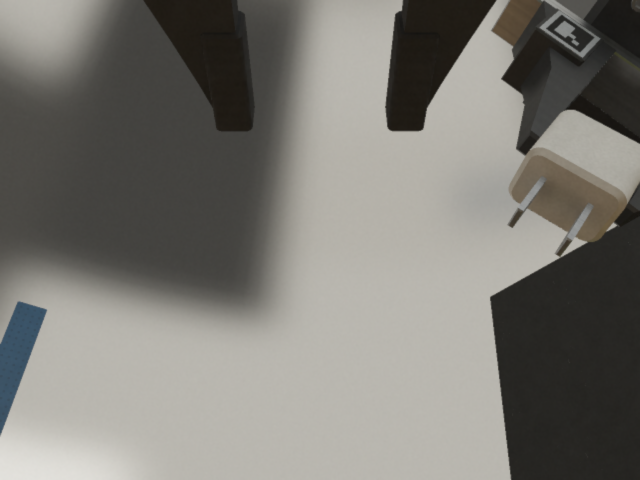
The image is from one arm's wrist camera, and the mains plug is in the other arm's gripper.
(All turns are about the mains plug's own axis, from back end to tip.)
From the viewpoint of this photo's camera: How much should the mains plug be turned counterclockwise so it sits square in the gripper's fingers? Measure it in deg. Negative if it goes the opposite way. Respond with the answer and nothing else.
-8
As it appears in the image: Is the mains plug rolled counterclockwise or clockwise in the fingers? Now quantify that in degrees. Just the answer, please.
counterclockwise, 8°
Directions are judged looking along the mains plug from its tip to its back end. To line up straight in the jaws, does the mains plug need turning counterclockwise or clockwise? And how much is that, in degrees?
clockwise, 8°
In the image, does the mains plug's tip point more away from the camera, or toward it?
toward
